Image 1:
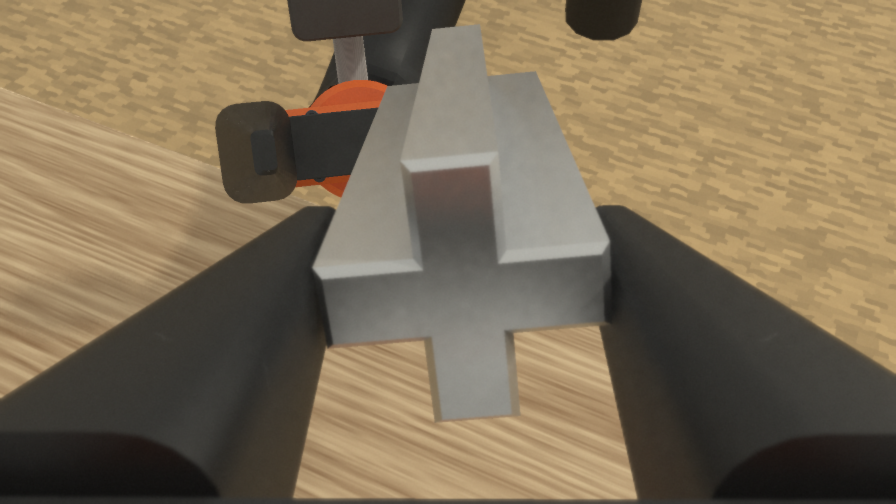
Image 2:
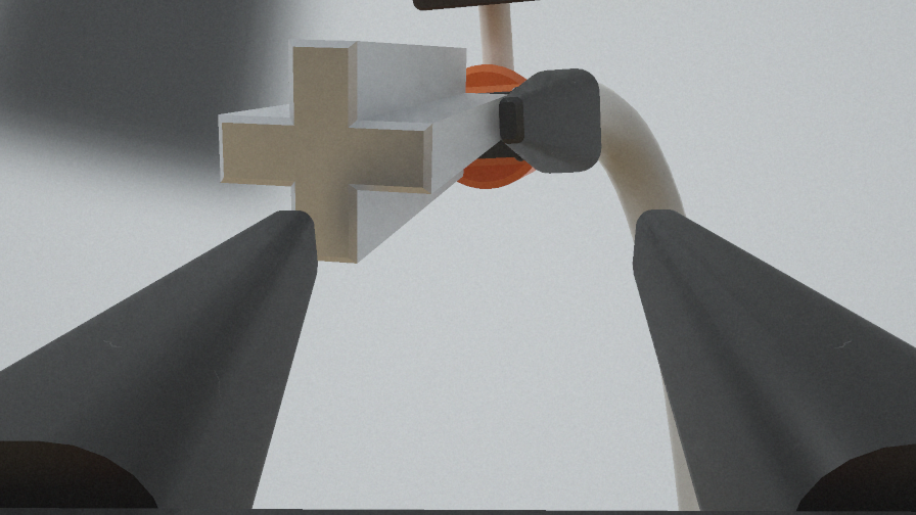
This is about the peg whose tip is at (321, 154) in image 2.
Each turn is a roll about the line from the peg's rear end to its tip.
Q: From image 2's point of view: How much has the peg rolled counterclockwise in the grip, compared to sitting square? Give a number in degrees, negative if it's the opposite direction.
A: -5

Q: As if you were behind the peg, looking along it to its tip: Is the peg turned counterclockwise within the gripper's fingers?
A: yes

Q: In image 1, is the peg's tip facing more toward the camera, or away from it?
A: away

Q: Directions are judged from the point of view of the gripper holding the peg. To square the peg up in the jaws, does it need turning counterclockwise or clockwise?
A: clockwise

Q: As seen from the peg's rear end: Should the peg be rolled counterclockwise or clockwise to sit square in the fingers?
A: clockwise
